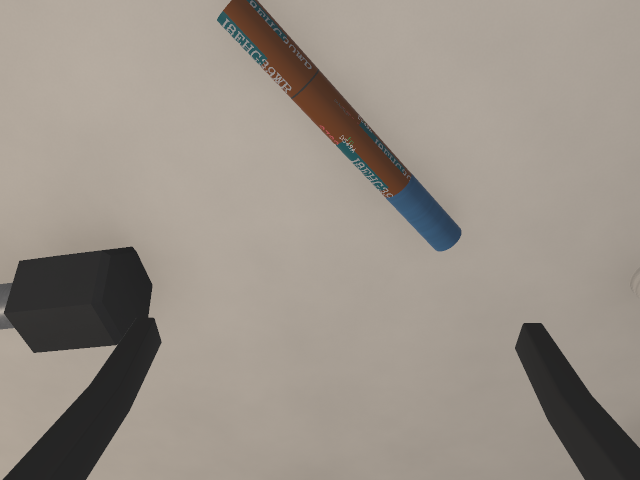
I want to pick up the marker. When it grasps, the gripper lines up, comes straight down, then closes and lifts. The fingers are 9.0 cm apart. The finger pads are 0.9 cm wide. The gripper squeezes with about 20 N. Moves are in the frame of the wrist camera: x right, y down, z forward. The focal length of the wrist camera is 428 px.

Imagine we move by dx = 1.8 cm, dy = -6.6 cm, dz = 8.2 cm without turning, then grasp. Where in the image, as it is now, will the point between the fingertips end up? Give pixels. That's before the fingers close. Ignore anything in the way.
(370, 144)

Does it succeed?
Yes.

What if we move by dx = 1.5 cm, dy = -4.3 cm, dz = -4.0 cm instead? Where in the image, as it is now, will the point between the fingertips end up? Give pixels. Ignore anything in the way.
(438, 116)

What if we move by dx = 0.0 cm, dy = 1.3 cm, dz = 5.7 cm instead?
(330, 335)

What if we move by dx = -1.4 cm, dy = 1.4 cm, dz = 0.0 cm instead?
(281, 389)

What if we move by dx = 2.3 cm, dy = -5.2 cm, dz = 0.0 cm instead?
(429, 125)
